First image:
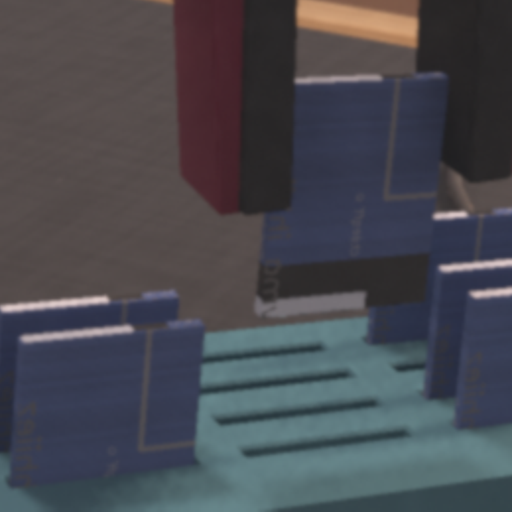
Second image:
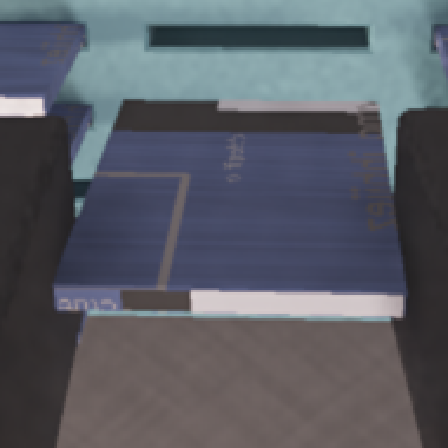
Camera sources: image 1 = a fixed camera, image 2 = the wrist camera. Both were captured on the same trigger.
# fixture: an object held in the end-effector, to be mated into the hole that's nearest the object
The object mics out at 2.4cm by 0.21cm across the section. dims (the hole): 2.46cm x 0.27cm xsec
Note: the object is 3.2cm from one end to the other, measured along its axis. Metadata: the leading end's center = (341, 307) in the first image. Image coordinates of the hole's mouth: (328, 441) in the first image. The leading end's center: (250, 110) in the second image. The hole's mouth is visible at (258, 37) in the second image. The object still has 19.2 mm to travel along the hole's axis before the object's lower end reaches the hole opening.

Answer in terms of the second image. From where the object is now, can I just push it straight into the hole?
Yes. It's lined up and straight, so push it straight in.
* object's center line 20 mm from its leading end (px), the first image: (355, 165)
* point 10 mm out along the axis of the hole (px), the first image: (334, 372)
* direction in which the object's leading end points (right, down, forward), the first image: [-0.10, 0.97, 0.21]
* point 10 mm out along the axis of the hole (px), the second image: (254, 72)
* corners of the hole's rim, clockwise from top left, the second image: (146, 25), (370, 26), (369, 50), (148, 48)
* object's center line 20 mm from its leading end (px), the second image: (237, 214)
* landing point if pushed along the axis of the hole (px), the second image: (257, 39)
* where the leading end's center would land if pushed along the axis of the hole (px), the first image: (328, 440)
